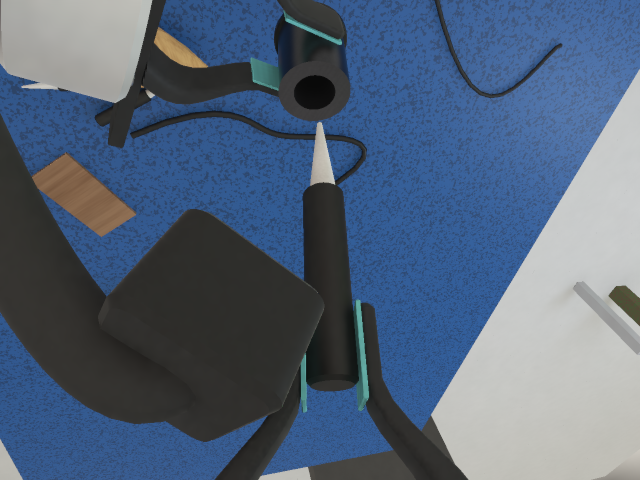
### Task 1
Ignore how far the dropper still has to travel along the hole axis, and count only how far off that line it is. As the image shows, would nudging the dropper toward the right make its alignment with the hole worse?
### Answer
Yes

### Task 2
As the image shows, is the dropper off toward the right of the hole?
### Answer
Yes

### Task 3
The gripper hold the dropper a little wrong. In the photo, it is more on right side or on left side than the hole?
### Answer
Right side

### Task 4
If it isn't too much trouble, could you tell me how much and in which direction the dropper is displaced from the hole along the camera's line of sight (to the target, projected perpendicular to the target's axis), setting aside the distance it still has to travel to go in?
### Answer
1.6 mm toward the camera
